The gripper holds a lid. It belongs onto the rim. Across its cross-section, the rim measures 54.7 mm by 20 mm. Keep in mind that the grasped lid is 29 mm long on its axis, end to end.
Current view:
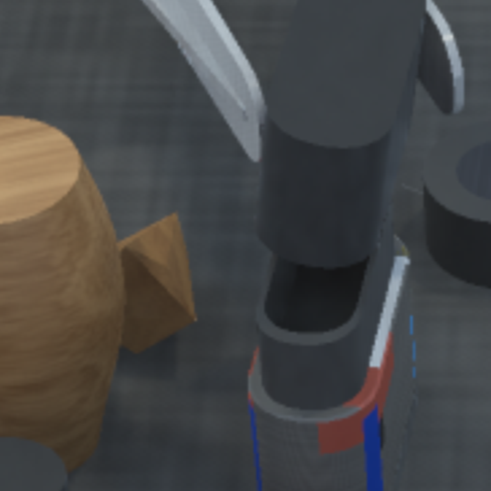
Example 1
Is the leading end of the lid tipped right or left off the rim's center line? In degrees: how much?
Left, 8°
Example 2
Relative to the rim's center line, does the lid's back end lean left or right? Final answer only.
Right
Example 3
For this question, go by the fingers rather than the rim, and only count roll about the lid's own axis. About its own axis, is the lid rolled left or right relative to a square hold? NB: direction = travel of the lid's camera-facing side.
Left
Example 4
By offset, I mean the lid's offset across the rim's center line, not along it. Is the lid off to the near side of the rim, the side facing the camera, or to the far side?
far
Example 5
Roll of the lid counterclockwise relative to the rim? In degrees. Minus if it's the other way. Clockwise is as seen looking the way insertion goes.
-1
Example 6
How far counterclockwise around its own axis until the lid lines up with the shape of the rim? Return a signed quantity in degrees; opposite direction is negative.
1
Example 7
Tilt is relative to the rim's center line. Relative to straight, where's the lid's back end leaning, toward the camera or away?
It's leaning toward the camera.
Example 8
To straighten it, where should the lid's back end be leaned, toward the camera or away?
It should be leaned away from the camera.
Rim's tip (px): (324, 252)
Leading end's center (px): (334, 170)
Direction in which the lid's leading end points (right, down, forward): [-0.16, 0.67, 0.72]
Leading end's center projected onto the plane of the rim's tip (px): (337, 204)
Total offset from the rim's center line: 14.8 mm
